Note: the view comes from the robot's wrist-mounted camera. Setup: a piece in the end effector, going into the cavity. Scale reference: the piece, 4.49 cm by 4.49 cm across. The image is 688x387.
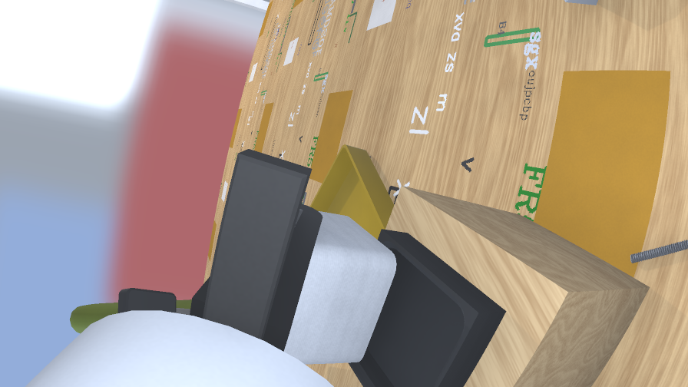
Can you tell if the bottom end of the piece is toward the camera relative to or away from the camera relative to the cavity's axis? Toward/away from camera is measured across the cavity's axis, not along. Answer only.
Away
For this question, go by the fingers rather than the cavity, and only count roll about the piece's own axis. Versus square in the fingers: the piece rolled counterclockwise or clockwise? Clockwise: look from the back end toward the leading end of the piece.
Counterclockwise
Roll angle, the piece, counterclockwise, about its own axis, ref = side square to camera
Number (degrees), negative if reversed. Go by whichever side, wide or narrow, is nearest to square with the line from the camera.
-27
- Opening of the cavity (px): [392, 334]
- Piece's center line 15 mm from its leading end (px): [315, 283]
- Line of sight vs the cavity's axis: 53°
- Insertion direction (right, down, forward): [0.86, 0.17, 0.48]
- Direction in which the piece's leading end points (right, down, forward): [0.86, 0.17, 0.48]
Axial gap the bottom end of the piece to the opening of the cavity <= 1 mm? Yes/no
Yes
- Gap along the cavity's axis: 0.2 mm
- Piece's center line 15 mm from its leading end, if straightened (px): [315, 283]
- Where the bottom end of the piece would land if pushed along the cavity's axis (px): [351, 286]
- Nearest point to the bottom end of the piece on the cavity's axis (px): [391, 334]
